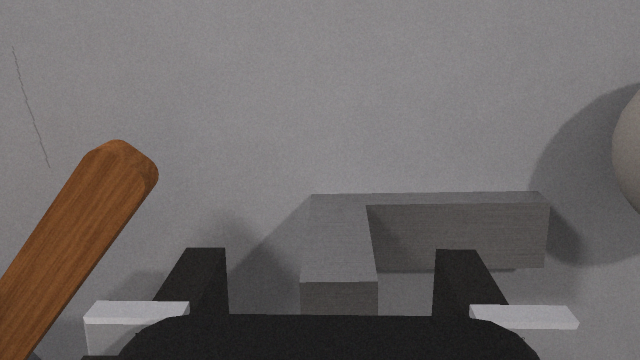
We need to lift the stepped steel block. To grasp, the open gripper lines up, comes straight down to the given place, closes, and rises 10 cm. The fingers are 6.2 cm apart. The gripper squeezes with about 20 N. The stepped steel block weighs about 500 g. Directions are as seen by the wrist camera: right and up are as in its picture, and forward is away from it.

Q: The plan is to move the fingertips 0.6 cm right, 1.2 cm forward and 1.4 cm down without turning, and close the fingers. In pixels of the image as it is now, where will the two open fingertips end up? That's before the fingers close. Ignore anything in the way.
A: (252, 319) and (443, 321)

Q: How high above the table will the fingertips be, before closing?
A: 4.8 cm

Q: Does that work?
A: Yes

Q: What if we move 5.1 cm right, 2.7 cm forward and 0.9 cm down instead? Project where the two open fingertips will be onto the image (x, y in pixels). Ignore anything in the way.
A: (383, 292) and (559, 293)

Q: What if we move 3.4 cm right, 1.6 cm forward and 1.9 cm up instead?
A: (337, 217) and (525, 218)

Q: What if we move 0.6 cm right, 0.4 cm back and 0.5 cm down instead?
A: (247, 302) and (457, 304)

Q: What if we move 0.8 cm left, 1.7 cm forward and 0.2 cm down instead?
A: (212, 277) and (397, 279)

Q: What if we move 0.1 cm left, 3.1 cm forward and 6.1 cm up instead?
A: (240, 96) and (412, 96)

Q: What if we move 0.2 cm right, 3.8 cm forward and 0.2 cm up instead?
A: (250, 258) and (415, 259)
